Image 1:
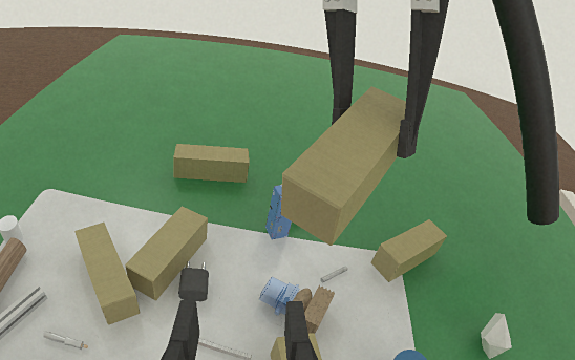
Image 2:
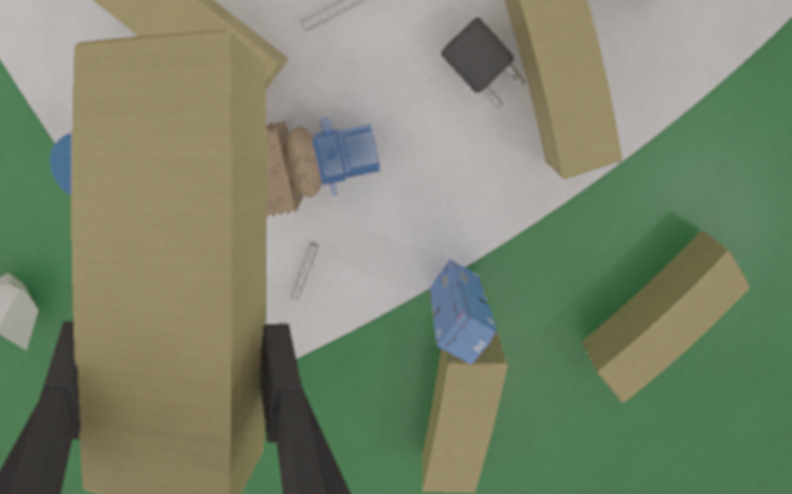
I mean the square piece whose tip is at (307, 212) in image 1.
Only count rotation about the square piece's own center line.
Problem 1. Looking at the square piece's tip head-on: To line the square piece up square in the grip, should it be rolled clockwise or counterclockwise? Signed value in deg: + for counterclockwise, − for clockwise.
17.8
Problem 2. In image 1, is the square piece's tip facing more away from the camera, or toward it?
toward
